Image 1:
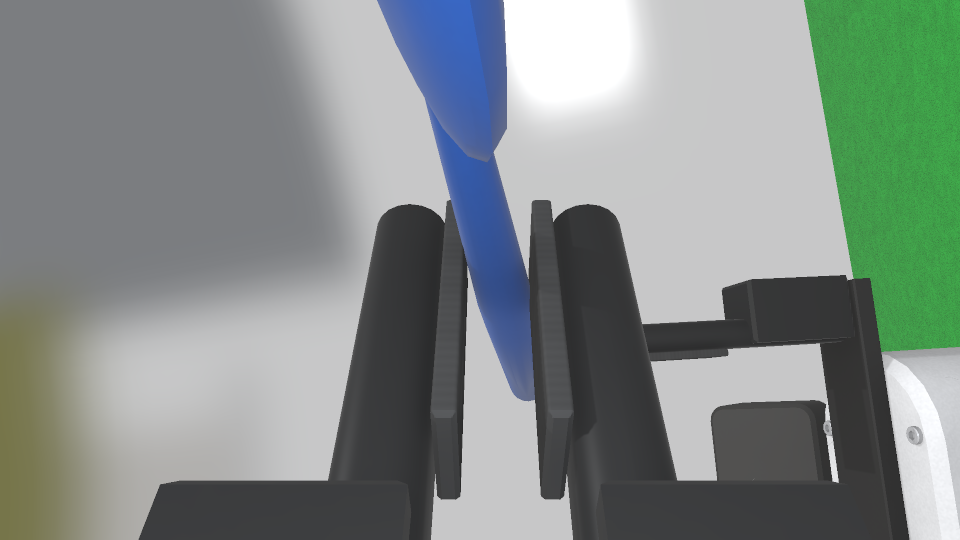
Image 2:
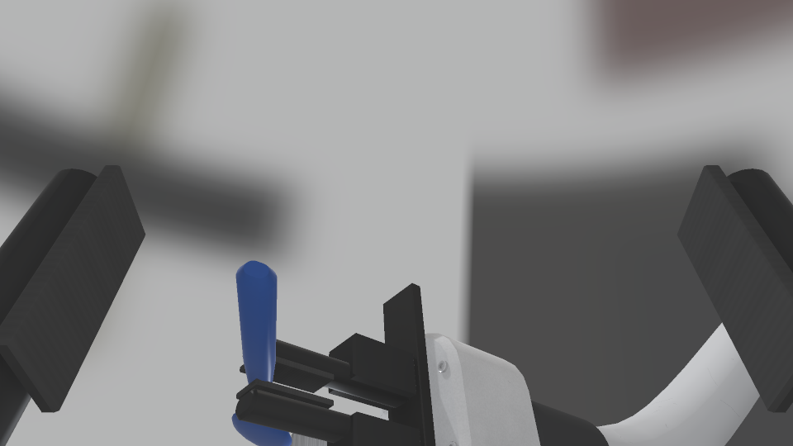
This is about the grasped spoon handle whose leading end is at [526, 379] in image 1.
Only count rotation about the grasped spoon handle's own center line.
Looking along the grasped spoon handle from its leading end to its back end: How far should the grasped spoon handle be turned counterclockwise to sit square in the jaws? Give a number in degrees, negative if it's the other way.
19
